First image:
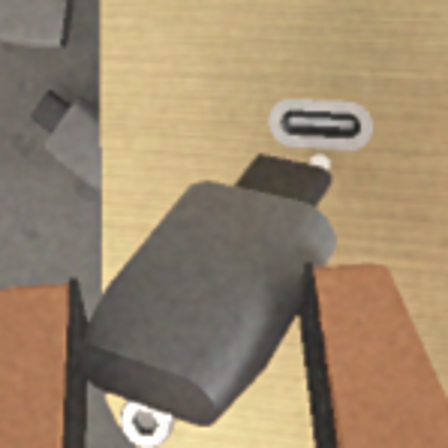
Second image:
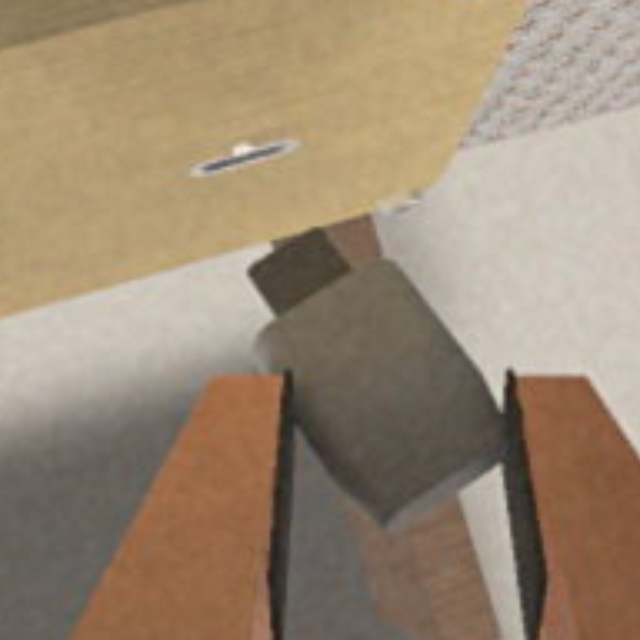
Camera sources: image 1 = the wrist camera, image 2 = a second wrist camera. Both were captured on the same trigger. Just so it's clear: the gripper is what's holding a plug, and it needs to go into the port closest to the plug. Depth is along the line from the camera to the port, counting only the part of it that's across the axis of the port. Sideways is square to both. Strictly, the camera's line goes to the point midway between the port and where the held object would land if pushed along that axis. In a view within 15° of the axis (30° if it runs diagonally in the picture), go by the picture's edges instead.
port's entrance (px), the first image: [320, 124]
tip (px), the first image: [293, 168]
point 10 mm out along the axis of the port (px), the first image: [304, 149]
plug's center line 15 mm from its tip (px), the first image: [218, 276]
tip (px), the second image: [284, 250]
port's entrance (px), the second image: [245, 157]
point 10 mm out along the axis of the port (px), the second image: [273, 256]
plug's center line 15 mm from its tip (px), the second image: [371, 374]
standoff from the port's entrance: 10.0 mm
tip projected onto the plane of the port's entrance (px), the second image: [254, 149]
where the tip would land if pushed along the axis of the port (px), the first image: [310, 142]
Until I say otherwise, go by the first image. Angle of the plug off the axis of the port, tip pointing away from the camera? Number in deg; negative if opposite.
-27
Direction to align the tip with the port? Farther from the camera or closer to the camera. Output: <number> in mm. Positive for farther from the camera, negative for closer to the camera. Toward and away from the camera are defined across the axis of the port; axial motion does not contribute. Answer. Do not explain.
-2.2
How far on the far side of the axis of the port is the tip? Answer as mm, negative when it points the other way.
2.2
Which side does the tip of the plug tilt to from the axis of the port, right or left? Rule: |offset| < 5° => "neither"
neither
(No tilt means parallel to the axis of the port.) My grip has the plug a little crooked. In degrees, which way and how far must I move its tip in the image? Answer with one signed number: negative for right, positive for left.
2°
